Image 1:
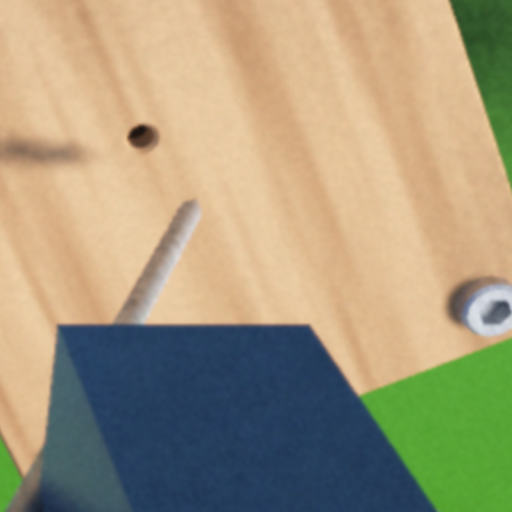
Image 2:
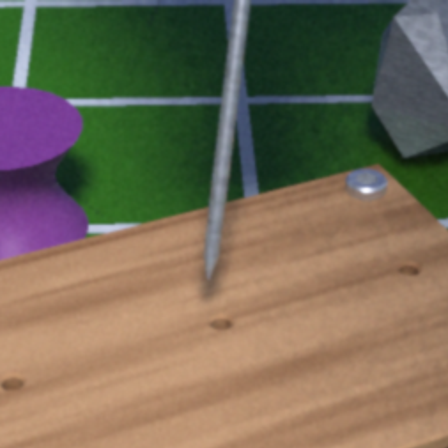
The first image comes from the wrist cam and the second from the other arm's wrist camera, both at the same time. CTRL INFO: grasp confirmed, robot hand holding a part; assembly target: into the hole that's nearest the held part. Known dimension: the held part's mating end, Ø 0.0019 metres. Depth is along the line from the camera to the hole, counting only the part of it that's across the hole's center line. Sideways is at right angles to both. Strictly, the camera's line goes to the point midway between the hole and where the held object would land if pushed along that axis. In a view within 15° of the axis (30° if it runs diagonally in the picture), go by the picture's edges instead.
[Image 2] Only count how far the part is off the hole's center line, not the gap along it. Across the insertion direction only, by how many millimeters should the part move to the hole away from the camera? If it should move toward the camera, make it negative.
+2 mm

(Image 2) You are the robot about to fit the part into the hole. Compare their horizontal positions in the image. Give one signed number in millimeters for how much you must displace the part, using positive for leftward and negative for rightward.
-2 mm

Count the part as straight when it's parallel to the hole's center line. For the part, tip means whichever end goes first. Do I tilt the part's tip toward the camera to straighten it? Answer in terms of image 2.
No.

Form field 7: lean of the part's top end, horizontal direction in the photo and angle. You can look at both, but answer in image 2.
Right, 6°

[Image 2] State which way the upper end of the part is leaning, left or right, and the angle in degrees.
Right, 6 degrees
